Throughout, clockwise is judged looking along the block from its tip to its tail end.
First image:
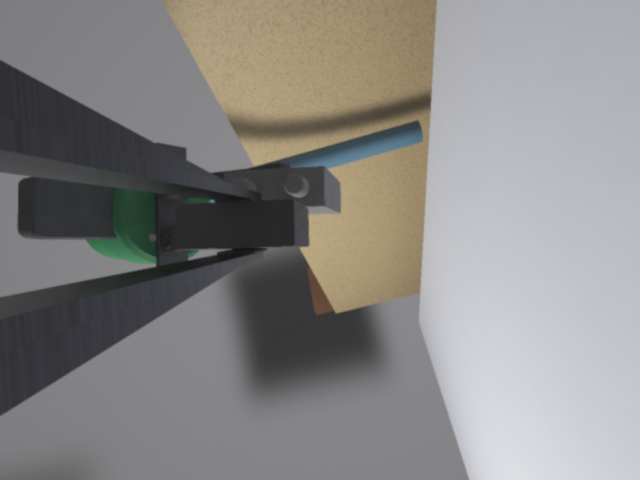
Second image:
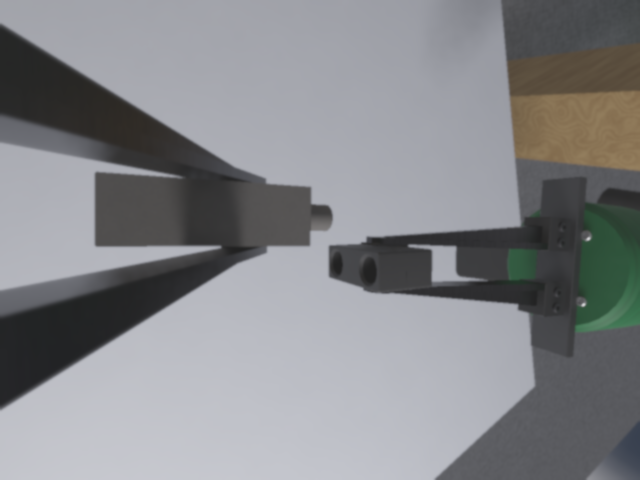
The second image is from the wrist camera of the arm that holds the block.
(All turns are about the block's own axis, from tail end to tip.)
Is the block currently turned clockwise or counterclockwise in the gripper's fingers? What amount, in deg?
clockwise, 1°
